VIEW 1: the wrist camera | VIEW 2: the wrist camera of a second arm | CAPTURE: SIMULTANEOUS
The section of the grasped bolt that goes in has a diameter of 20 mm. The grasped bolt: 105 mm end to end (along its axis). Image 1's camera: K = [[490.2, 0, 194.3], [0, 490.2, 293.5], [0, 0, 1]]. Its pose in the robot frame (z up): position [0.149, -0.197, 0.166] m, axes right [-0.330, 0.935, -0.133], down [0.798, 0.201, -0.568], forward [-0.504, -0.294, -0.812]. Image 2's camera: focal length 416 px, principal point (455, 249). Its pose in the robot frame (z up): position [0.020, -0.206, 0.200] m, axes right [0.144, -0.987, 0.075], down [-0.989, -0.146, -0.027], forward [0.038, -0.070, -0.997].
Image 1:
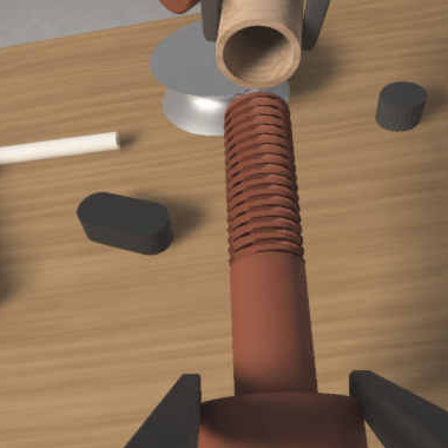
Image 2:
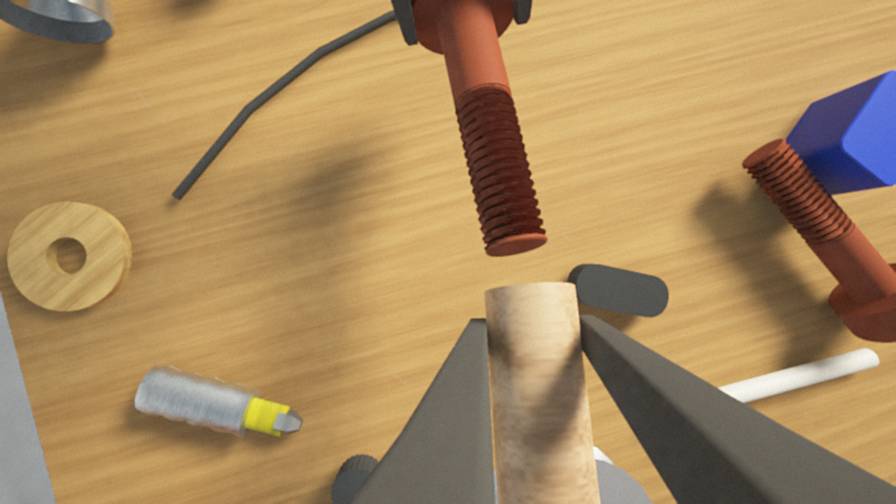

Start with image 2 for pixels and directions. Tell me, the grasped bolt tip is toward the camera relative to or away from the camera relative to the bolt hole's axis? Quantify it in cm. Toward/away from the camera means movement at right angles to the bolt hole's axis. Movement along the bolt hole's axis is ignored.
0.82 cm away
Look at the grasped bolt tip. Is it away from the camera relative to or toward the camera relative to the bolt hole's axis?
Away
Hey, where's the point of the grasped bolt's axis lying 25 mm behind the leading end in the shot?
(499, 173)
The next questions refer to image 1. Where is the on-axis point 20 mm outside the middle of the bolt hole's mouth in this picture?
(251, 110)
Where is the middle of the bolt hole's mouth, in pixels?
(257, 56)
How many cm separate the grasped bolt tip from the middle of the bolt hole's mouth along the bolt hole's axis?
1.38 cm
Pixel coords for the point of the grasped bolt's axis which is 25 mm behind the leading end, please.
(261, 185)
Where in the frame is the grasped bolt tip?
(256, 114)
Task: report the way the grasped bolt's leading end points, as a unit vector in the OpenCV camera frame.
[-0.01, -0.93, 0.37]
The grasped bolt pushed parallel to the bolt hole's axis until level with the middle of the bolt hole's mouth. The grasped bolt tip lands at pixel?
(259, 79)
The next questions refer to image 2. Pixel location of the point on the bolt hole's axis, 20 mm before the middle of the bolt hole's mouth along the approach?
(522, 220)
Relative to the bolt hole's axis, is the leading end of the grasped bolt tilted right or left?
Right
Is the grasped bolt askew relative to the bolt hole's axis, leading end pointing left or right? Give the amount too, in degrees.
8° right
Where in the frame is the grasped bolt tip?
(516, 248)
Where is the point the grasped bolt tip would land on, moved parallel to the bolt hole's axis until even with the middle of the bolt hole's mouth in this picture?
(520, 293)
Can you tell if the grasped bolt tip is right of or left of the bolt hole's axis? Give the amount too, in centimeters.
0.23 cm left
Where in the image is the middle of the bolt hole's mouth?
(528, 289)
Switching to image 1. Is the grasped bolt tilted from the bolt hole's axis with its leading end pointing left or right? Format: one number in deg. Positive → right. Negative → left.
-8
